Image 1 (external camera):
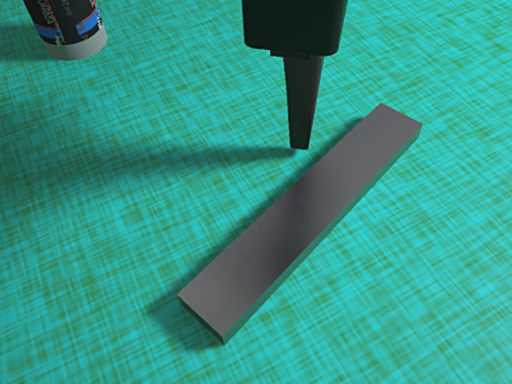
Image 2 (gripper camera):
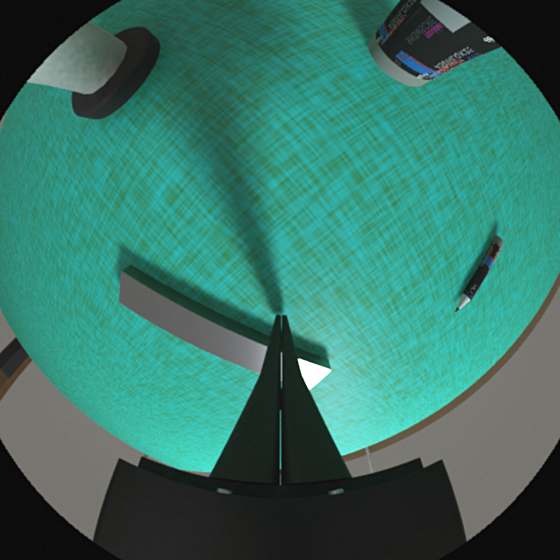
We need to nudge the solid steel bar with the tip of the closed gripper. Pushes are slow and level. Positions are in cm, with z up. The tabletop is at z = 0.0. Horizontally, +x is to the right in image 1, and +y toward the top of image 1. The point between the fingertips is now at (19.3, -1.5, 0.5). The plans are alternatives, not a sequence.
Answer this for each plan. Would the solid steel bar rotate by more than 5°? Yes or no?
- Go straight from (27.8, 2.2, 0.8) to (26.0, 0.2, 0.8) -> No
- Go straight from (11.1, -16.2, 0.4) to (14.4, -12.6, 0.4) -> No
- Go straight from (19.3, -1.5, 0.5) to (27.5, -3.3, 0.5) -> Yes
